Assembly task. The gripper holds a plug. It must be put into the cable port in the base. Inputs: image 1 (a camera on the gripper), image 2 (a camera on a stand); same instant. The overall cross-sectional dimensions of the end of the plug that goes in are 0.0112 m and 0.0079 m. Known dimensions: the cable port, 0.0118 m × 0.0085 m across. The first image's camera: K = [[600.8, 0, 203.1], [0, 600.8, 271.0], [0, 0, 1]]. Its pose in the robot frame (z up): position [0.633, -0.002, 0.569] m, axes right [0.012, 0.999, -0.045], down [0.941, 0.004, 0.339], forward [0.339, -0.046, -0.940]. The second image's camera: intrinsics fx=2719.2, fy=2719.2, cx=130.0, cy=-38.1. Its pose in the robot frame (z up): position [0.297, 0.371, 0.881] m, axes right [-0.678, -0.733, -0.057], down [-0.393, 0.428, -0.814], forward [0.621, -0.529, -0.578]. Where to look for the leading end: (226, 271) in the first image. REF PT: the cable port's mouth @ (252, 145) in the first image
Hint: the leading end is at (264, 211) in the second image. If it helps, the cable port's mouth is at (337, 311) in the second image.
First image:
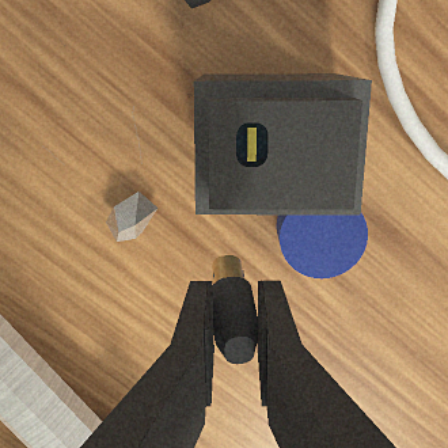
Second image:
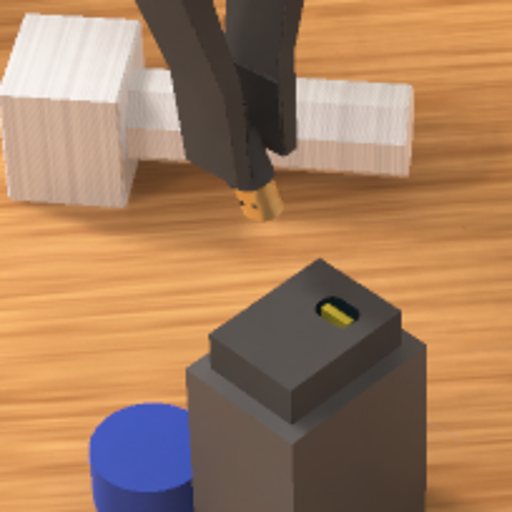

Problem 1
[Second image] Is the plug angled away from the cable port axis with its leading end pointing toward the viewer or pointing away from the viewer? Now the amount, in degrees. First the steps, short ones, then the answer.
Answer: Leading end at (264, 211)
10 mm back along its center line: (251, 180)
If it were straight, that would be at (263, 182)
The difference has a component of 3.7 px away from the viewer
At about 2.49 px/mm, that's 3.7 / 2.49 = 1.5 mm
Its rear end leans asin(1.5 / 10) = 9° that way, so its leading end points toward the viewer
Answer: 9° toward

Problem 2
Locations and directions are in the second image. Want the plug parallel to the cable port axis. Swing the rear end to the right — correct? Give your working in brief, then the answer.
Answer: Leading end at (264, 211)
10 mm back along its center line: (251, 180)
If it were straight, that would be at (263, 182)
The difference has a component of 11.7 px to the left
At about 3.86 px/mm, that's 11.7 / 3.86 = 3.0 mm
Its rear end leans asin(3.0 / 10) = 17° that way, so its leading end points to the right
Answer: Yes

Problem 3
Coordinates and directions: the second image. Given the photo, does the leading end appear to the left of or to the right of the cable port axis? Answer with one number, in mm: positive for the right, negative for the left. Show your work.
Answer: Leading end at (264, 211), cable port at (337, 311)
Gap along the axis ≈ 10.2 mm
Pushed straight in, it lands at (265, 240)
Its miss has a component of 69.5 px to the left
Scale that way ≈ 3.87 px/mm
Offset = 69.5 / 3.87 = 18.0 mm
Answer: -18.0

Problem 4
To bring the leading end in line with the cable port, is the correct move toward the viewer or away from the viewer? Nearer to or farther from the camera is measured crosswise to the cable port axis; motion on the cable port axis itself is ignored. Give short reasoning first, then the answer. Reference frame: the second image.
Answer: Leading end at (264, 211), cable port at (337, 311)
Gap along the axis ≈ 10.2 mm
Pushed straight in, it lands at (265, 240)
Its miss has a component of 72.4 px away from the viewer
Scale that way ≈ 2.61 px/mm
Offset = 72.4 / 2.61 = 27.7 mm
Answer: Toward

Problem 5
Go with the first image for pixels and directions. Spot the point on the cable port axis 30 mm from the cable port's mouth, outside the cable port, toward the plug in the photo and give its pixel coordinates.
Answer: (256, 164)

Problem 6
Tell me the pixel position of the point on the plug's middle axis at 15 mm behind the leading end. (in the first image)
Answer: (232, 308)

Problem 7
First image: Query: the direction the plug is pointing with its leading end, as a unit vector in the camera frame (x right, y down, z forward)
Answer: [-0.07, -0.62, 0.78]

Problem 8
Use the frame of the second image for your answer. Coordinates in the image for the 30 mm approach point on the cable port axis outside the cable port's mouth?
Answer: (335, 222)

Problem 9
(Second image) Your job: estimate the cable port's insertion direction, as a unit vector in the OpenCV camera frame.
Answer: [0.06, 0.81, 0.58]

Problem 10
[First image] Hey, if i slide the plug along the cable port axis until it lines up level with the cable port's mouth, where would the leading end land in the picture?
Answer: (226, 259)

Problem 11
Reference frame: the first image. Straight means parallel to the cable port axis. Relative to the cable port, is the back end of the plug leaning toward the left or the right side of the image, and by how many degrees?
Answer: Toward the right side, 7 degrees

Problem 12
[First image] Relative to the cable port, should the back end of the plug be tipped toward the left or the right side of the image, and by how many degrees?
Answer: Toward the left side, 7 degrees
